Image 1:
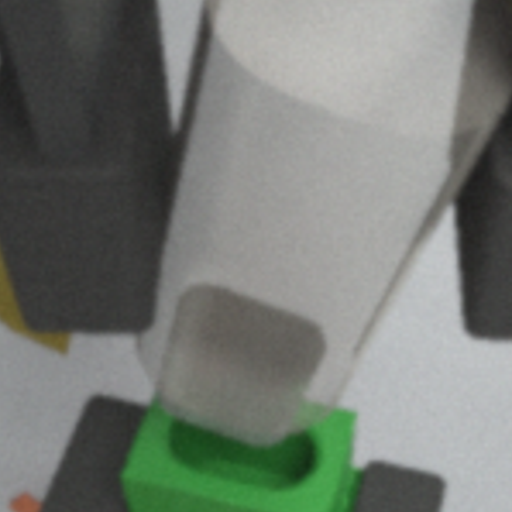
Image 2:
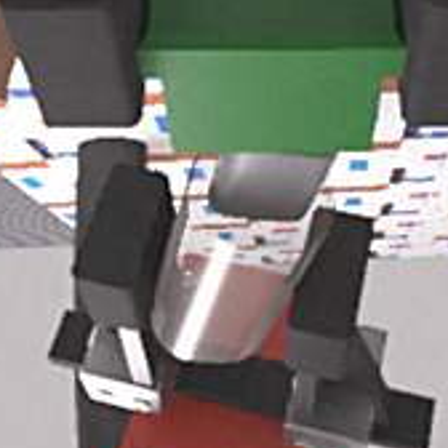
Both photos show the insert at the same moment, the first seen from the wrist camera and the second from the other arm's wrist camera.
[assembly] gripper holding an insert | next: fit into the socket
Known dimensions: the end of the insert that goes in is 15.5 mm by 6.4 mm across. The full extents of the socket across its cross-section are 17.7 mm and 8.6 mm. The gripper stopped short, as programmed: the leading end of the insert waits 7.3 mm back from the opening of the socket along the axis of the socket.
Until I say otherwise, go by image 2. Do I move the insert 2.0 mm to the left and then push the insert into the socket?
No. Swing the insert's back end 13° to the right, pivoting on its tip. Then make that move, and slide it straight in.

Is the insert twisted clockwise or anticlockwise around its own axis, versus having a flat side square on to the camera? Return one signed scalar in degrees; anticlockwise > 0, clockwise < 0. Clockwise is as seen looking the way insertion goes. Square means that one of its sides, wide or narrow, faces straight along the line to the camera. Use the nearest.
-21

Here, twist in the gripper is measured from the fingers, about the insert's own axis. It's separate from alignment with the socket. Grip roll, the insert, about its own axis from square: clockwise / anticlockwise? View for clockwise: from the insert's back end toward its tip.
Clockwise
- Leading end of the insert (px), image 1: [222, 407]
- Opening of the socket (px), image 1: [241, 441]
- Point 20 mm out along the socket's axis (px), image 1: [234, 350]
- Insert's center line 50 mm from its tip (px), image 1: [325, 130]
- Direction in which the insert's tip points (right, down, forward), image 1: [-0.24, 0.55, 0.80]
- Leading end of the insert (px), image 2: [287, 135]
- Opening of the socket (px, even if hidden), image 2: [271, 104]
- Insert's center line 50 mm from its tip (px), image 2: [222, 284]
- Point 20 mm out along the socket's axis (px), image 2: [272, 182]
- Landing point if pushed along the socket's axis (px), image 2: [287, 104]
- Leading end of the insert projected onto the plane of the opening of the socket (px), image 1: [225, 437]
